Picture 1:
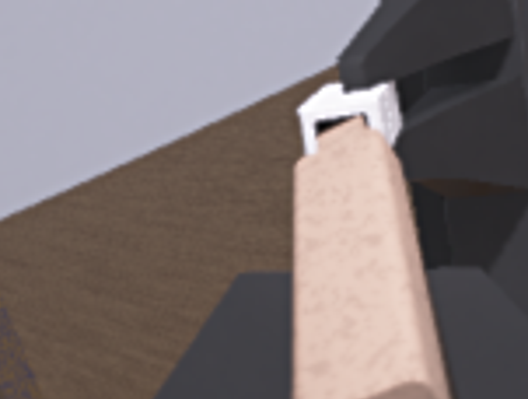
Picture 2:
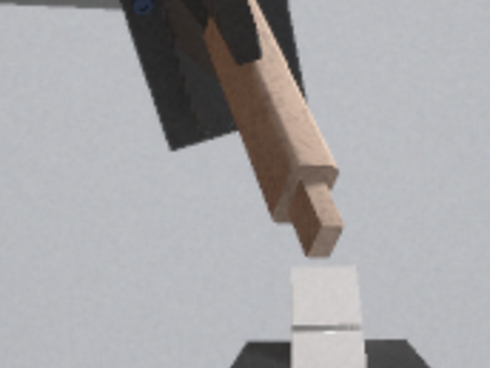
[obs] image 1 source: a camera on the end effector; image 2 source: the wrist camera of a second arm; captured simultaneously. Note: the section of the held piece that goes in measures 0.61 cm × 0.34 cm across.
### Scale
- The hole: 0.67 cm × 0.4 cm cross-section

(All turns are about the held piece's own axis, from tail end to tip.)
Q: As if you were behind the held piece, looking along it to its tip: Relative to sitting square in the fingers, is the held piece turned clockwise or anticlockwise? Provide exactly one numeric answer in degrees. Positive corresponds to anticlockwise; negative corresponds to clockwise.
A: +28
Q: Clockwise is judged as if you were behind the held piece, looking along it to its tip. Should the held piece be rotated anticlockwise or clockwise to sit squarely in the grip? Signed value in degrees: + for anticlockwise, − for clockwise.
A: -28
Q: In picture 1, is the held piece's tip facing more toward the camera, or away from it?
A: Away
